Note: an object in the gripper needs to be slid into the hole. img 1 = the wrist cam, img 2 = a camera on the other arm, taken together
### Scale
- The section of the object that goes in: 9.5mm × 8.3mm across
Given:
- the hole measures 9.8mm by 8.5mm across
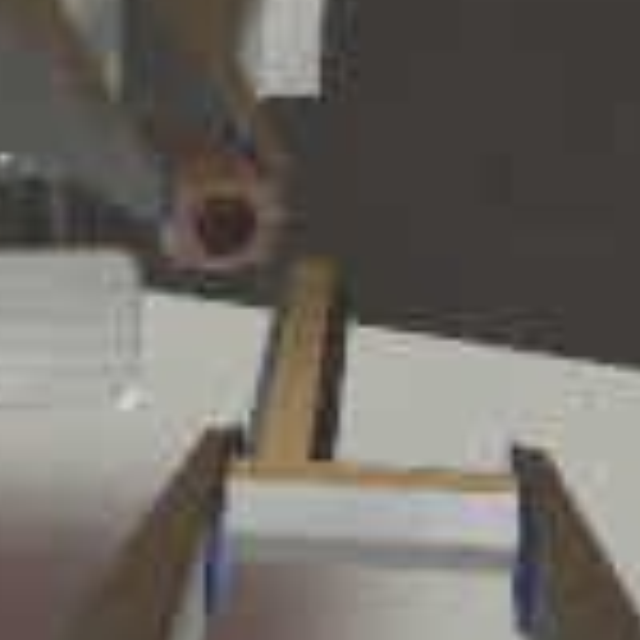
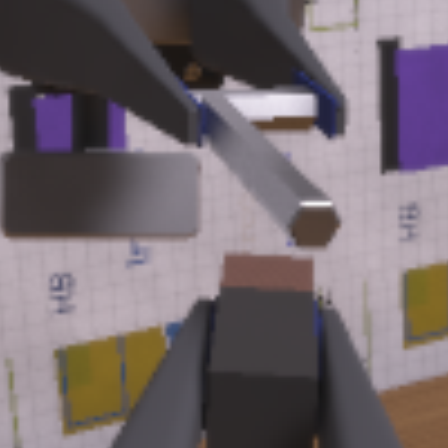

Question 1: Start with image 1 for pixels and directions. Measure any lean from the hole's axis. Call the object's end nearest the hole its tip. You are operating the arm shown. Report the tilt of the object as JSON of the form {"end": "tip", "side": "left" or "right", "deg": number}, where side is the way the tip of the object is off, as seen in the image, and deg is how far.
{"end": "tip", "side": "right", "deg": 19}

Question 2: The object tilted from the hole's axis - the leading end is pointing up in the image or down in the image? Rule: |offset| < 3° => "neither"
neither

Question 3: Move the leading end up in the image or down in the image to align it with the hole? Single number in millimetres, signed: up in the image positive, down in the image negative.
4.0

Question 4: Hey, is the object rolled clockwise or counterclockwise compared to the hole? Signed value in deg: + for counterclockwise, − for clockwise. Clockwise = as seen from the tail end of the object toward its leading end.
1
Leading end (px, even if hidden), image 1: (314, 289)
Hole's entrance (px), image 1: (226, 224)
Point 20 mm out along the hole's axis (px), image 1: (263, 268)
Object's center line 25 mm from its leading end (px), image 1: (303, 361)
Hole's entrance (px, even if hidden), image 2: (266, 290)
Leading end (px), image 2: (315, 226)
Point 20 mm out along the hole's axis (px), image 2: (268, 241)
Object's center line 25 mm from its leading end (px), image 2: (266, 174)
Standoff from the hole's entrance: 18.1 mm
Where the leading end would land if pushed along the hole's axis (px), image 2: (318, 270)
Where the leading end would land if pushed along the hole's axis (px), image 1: (277, 248)
